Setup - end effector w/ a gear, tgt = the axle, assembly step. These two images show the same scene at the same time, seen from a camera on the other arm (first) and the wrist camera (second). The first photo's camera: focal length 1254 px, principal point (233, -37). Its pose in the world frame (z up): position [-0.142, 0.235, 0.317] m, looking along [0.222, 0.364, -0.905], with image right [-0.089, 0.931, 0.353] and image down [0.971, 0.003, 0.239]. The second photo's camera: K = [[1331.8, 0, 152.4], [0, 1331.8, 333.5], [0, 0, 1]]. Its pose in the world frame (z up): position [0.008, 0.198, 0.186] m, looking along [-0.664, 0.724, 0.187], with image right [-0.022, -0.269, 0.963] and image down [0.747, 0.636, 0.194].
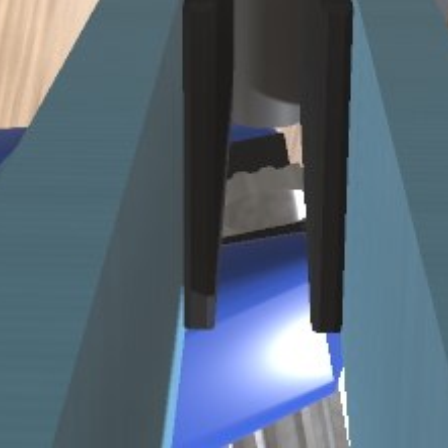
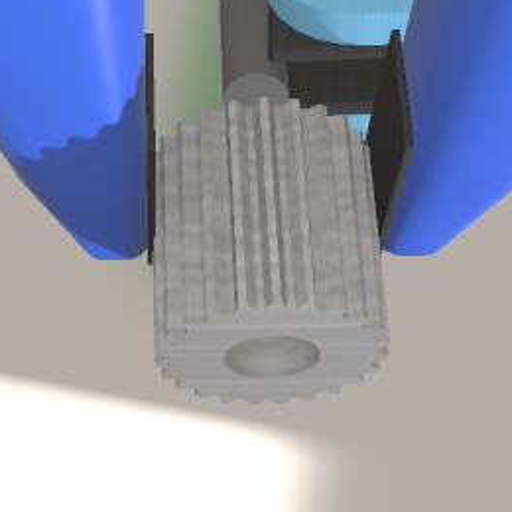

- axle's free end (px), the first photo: (266, 115)
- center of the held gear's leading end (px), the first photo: (267, 209)
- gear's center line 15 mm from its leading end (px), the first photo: (293, 353)
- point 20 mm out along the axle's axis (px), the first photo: (264, 314)
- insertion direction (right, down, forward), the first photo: [0.00, -0.98, -0.21]
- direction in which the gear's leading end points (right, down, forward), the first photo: [-0.17, -0.96, -0.21]
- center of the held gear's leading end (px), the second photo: (259, 163)
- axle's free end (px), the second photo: (255, 98)
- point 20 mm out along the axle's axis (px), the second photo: (264, 243)
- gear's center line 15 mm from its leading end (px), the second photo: (267, 293)
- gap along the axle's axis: 0.92 cm
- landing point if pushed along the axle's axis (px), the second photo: (255, 99)
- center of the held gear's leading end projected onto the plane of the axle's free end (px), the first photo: (268, 115)

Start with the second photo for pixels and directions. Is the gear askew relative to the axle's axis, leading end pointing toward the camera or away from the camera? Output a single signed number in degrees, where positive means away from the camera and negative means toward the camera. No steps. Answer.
-10

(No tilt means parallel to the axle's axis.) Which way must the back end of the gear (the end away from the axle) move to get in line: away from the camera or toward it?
Toward it

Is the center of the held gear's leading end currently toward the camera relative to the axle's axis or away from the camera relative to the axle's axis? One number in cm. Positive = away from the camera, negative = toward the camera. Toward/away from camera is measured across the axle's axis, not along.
0.02
